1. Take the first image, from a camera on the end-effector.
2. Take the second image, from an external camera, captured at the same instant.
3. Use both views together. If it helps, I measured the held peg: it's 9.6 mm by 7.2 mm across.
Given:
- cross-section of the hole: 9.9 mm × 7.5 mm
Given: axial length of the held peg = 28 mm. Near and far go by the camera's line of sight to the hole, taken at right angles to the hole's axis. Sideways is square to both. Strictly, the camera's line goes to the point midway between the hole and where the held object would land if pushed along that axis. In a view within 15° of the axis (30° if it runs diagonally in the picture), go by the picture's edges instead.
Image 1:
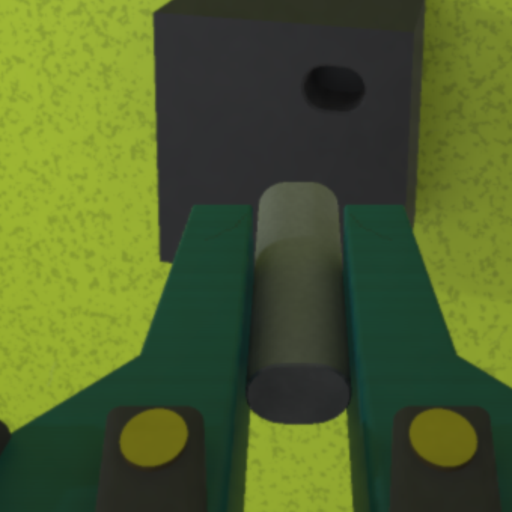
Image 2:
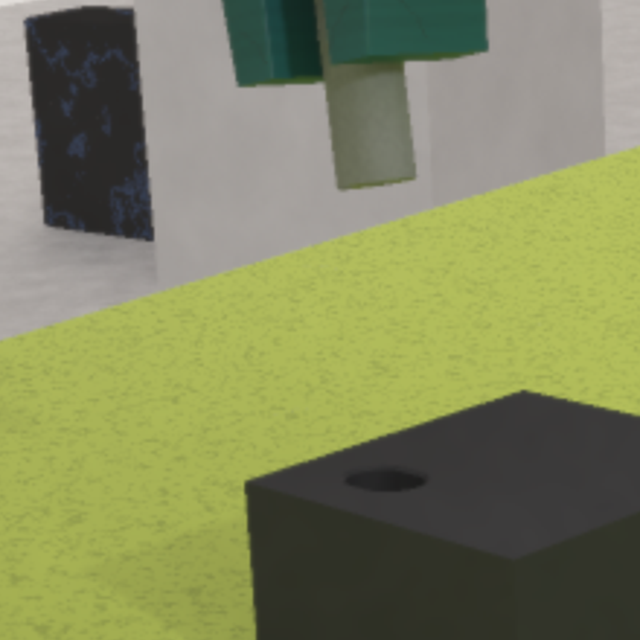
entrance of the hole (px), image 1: (333, 89)
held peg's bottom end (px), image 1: (298, 206)
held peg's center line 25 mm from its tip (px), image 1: (298, 366)
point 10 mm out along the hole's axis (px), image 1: (321, 113)
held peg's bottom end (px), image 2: (376, 184)
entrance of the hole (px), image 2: (384, 478)
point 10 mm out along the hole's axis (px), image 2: (379, 392)
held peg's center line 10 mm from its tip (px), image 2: (366, 92)
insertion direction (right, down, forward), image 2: [0.07, 0.94, 0.33]
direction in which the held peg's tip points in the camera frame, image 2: [0.12, 0.99, 0.09]
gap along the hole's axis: 32.7 mm
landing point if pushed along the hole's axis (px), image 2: (393, 469)
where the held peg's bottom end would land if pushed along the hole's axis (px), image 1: (343, 107)
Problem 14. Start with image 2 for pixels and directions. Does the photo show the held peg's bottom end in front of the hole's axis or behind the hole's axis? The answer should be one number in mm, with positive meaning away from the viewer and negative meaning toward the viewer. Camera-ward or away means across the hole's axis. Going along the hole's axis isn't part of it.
3.0
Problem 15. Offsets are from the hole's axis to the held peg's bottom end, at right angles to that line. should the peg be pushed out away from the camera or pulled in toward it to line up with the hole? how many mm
pulled in toward the camera, 3.0 mm
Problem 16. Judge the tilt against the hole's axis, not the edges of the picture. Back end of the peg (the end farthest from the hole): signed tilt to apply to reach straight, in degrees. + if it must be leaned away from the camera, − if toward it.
-14°
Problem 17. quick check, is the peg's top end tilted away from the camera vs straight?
yes
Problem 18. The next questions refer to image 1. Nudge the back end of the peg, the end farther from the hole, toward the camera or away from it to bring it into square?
Toward the camera
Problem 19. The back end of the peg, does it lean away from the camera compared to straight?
Yes
